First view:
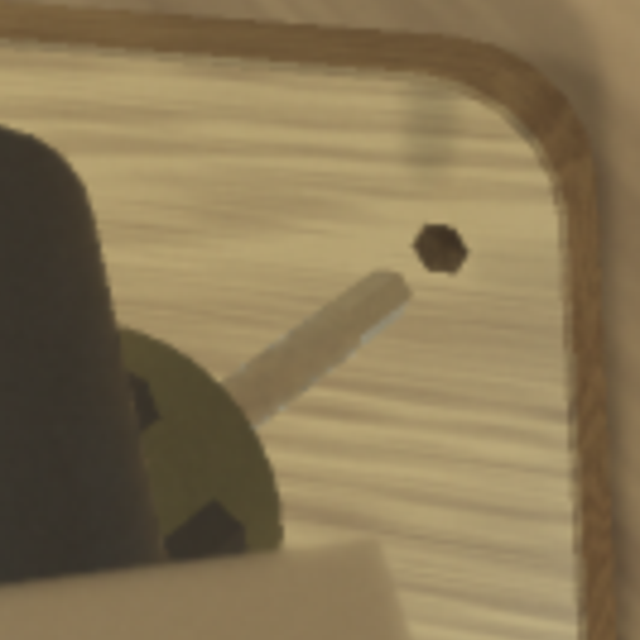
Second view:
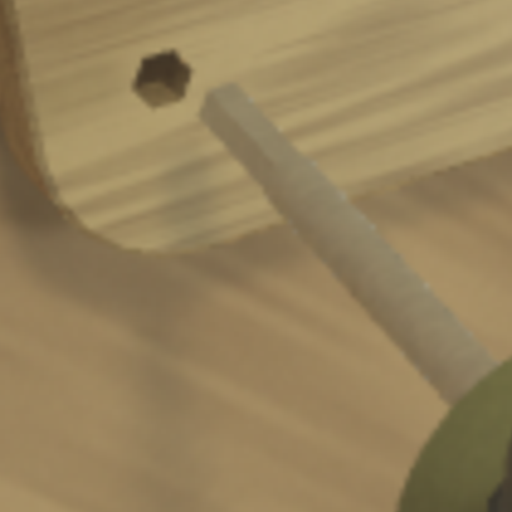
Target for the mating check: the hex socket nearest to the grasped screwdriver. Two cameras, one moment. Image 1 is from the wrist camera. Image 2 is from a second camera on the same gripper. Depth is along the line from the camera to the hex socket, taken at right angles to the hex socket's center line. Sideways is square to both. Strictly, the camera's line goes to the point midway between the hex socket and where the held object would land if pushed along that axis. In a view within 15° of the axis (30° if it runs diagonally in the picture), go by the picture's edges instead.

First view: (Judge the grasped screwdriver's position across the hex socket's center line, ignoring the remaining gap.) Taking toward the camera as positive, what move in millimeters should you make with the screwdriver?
0.8 mm
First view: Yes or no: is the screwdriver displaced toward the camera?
No
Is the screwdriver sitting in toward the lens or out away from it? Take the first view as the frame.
out
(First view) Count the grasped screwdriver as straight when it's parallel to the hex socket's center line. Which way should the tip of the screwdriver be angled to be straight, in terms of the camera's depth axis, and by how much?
Toward the camera, 7.4°
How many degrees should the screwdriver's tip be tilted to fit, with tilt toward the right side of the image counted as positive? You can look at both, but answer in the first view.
-6.5°
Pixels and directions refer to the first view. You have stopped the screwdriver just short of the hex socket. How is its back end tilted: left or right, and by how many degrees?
Left, 6.5°
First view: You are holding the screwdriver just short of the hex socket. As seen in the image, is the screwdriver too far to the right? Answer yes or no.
No
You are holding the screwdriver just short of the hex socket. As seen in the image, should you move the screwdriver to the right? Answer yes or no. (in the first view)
Yes
